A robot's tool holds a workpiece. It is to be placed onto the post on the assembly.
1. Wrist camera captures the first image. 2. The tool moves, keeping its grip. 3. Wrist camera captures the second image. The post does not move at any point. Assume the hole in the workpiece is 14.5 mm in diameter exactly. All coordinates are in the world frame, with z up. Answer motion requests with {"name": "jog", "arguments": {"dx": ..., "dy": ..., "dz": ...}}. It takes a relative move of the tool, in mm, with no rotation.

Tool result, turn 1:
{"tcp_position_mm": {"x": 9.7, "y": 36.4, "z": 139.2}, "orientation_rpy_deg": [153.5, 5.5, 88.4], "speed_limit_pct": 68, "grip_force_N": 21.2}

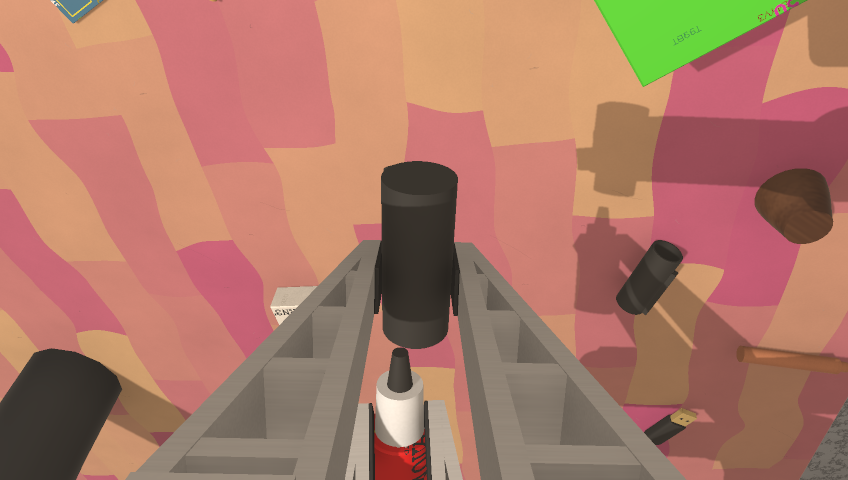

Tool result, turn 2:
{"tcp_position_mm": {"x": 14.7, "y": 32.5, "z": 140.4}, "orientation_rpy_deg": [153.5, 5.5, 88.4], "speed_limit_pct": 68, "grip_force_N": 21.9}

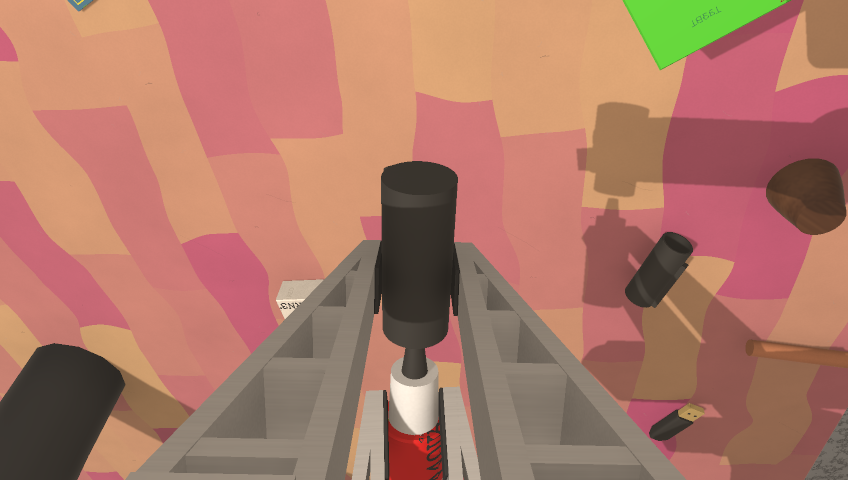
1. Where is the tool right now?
{"x": 14.7, "y": 32.5, "z": 140.4}

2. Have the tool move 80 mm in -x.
{"name": "jog", "arguments": {"dx": -80.0, "dy": 0.0, "dz": 0.0}}

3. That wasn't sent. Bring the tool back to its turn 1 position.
{"name": "jog", "arguments": {"dx": -5.0, "dy": 3.9, "dz": -1.2}}
